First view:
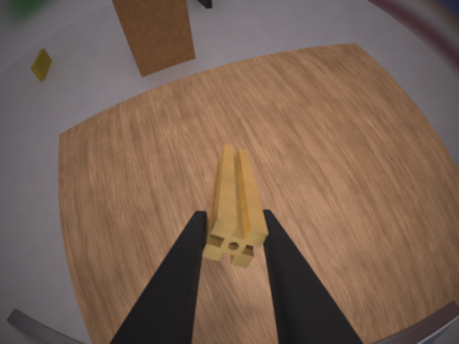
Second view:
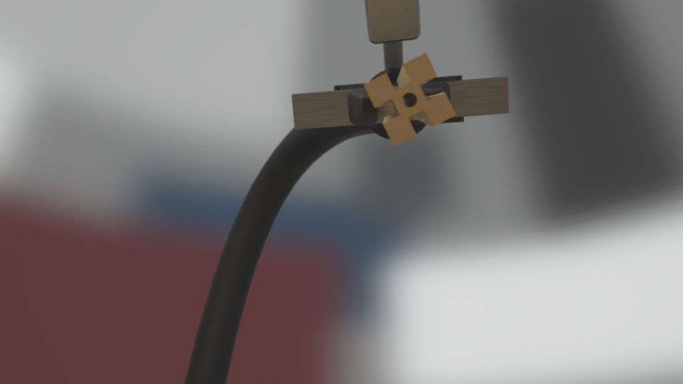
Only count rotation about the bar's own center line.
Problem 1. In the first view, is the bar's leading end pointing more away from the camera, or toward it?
away

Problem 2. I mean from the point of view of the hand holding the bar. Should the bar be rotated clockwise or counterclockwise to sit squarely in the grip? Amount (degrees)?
22.5° counterclockwise

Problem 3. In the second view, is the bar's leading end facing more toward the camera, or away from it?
toward

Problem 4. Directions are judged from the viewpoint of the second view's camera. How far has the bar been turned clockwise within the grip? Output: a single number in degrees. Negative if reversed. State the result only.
-22.5
